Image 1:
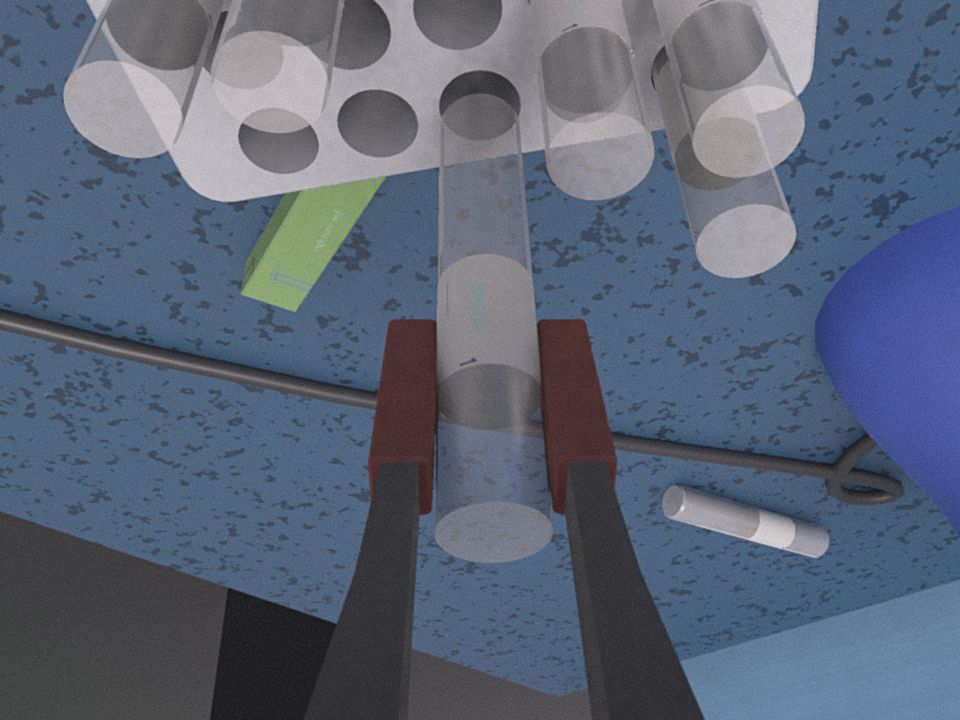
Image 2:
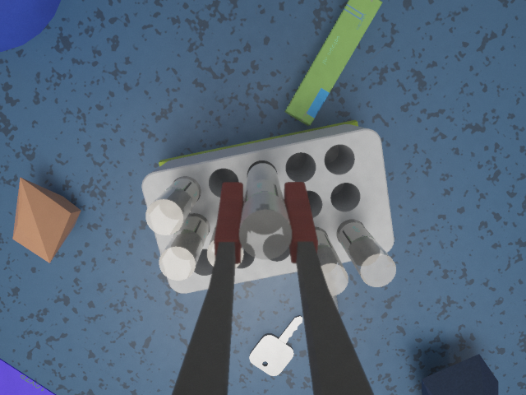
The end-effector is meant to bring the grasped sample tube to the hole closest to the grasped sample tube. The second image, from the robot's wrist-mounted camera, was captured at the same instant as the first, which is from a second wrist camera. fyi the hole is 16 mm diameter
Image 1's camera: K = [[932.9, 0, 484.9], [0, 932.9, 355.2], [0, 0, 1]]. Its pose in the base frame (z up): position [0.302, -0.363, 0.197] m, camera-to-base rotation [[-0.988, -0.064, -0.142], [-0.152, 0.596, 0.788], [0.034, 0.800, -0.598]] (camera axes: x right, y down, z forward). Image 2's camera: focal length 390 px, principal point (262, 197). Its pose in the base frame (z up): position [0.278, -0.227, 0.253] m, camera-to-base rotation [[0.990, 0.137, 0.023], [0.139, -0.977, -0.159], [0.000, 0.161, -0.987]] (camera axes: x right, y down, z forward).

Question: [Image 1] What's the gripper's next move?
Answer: It's lined up and straight, so push it straight in.
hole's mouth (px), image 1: (479, 106)
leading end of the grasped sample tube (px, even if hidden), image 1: (479, 125)
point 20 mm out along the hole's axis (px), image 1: (481, 170)
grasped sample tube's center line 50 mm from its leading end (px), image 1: (486, 315)
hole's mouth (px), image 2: (262, 175)
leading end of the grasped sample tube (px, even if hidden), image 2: (262, 177)
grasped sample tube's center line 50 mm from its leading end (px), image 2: (263, 201)
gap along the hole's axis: 6 mm
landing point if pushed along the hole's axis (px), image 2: (262, 175)
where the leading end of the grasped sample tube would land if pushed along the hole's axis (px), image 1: (479, 106)
